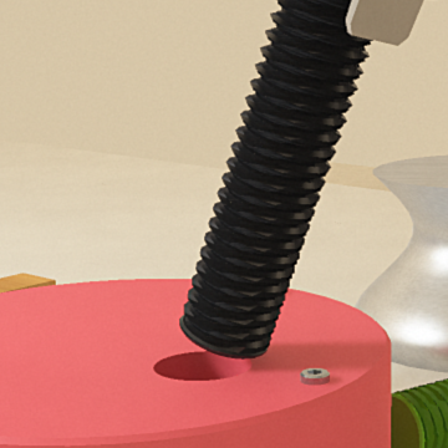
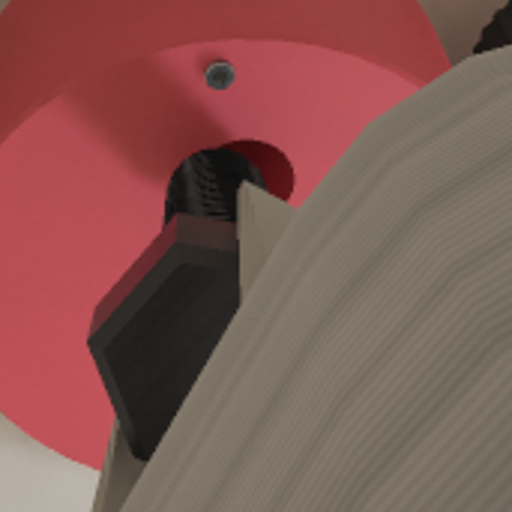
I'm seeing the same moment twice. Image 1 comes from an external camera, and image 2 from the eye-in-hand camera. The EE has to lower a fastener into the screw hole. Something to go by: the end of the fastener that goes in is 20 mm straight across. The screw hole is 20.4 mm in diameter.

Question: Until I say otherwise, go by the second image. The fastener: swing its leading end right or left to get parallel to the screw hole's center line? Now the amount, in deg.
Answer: Left, 1°

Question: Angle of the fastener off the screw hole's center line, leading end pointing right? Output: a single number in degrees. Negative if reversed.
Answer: 1

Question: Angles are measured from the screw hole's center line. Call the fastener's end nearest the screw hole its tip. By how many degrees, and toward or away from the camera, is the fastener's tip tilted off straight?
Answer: 21 degrees, away from the camera.

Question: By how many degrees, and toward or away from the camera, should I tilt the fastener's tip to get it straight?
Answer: 21 degrees, toward the camera.

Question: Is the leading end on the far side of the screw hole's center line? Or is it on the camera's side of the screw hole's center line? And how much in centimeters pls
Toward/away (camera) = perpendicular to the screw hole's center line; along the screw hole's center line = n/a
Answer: Camera's side, 0.2 cm

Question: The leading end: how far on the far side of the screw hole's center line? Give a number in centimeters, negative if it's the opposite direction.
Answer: -0.2
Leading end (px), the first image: (223, 336)
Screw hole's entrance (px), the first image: (202, 365)
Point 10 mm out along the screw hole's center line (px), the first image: (200, 318)
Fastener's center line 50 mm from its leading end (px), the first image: (296, 107)
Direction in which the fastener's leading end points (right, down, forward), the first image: [-0.29, 0.84, 0.45]
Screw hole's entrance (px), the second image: (243, 183)
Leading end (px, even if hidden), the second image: (216, 195)
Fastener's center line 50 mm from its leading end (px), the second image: (218, 271)
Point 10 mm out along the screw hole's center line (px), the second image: (249, 212)
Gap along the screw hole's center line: 0.5 cm
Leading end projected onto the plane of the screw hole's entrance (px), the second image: (214, 181)
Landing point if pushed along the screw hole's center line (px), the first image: (224, 359)

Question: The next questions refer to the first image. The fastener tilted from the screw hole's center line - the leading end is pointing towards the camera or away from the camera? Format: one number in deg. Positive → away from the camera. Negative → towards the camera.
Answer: 10

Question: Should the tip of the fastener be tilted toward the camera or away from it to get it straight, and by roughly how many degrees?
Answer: Toward the camera, 10°
